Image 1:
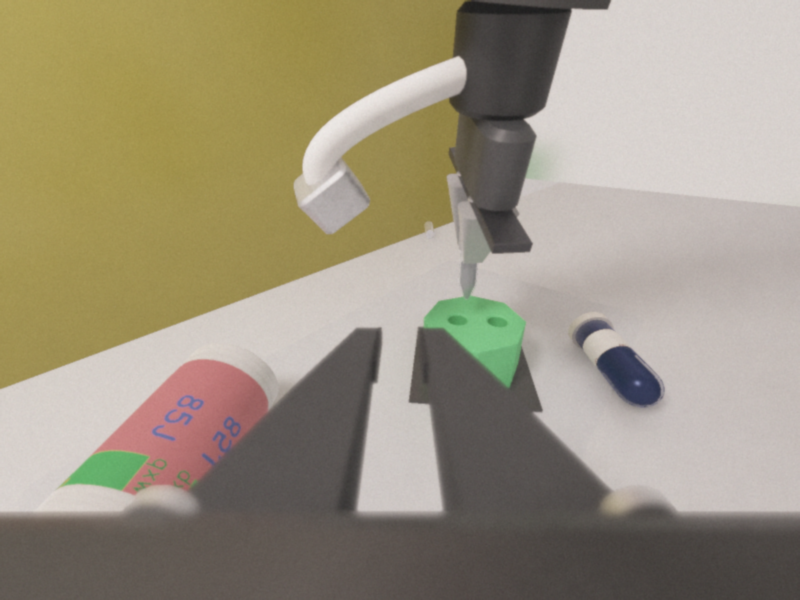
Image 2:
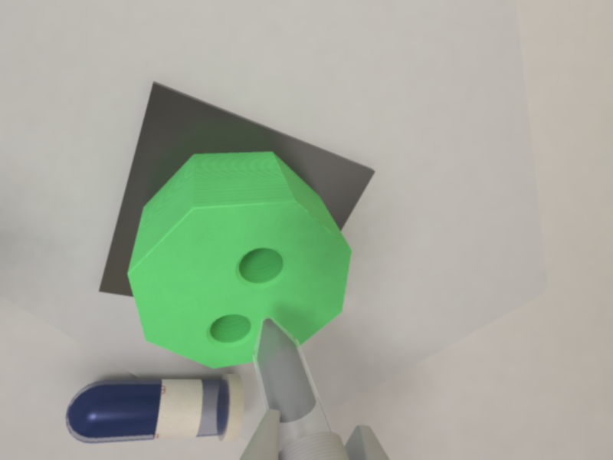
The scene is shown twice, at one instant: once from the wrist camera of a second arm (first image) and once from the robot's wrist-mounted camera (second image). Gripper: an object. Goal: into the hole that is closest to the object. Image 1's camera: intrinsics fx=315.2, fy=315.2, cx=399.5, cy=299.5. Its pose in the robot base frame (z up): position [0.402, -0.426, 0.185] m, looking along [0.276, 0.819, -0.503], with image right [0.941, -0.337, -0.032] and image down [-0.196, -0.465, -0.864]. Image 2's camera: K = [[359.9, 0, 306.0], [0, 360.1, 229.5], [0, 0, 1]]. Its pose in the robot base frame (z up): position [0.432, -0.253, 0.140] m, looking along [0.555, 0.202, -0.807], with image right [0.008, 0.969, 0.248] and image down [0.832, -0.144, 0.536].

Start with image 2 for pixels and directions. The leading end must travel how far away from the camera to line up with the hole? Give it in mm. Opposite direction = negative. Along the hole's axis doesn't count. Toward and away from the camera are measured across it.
-5.2
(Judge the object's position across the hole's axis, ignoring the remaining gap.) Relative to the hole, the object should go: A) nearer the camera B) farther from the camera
A
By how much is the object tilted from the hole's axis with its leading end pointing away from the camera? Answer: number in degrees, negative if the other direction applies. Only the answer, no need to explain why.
-2
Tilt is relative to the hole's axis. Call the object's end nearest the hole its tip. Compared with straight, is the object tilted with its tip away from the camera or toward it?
It's tilted with its tip toward the camera.
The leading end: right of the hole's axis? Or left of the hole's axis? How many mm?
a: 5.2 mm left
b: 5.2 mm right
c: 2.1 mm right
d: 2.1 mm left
d
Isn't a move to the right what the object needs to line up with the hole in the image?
Yes
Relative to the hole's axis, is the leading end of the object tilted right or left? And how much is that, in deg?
left, 4 deg
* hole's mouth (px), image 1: (457, 319)
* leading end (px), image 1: (466, 299)
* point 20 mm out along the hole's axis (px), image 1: (459, 297)
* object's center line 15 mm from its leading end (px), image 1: (467, 280)
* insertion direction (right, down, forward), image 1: [0.03, 0.86, 0.50]
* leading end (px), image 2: (266, 319)
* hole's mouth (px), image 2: (261, 268)
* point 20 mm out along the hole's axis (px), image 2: (272, 311)
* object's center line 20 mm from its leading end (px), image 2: (283, 376)
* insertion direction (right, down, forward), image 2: [-0.25, -0.54, 0.81]
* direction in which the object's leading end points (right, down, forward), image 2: [-0.31, -0.54, 0.78]
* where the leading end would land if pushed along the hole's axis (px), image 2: (258, 281)
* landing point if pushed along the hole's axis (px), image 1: (464, 318)
